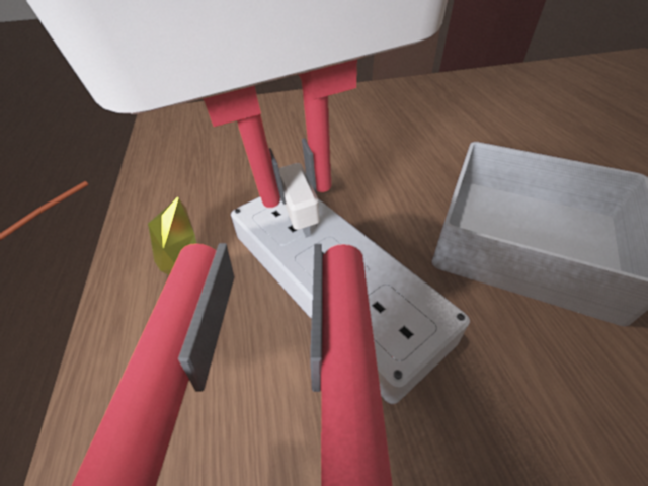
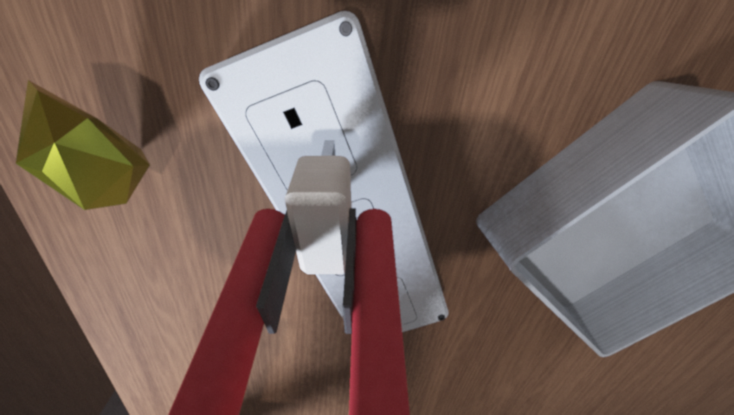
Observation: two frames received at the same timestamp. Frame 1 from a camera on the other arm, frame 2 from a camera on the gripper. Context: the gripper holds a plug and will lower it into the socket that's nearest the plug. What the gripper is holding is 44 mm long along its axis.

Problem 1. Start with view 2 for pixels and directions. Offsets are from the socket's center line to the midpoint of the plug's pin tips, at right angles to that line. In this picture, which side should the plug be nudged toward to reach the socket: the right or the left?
It should be nudged toward the left.

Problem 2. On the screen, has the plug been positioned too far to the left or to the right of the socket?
It has been positioned too far to the right.

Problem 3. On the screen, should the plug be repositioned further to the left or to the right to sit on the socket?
It should be repositioned further to the left.

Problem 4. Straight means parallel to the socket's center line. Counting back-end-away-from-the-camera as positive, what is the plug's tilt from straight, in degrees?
11.1 degrees

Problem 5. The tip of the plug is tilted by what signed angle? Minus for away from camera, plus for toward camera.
+11.1°

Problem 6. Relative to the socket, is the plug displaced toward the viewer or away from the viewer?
Away from the viewer

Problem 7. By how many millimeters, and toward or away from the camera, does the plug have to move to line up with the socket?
7.9 mm toward the camera.

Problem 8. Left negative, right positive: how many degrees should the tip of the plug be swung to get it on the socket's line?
-2.4°

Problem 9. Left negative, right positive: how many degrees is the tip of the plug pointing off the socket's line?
2.4°

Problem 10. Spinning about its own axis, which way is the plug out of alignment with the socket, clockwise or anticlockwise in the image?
It's out clockwise.

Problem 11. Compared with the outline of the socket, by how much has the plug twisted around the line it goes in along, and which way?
Clockwise, 18.9°.
